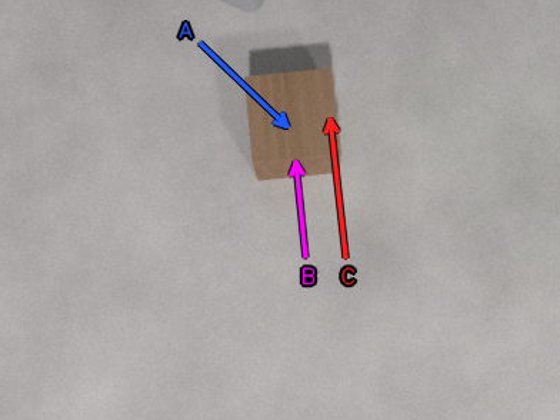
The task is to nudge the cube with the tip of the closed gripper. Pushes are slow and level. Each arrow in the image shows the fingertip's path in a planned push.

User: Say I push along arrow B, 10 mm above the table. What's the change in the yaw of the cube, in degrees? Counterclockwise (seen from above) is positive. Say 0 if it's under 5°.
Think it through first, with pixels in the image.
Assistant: The push goes from (305, 256) to (295, 162).
In the image, it goes mostly up.
The center of mass is at (293, 126). Projected to the push's height, it's at (293, 131).
The push's line passes through the center of mass.
Pushing up, through the center of mass, slides it with almost no turn.
Answer: 0
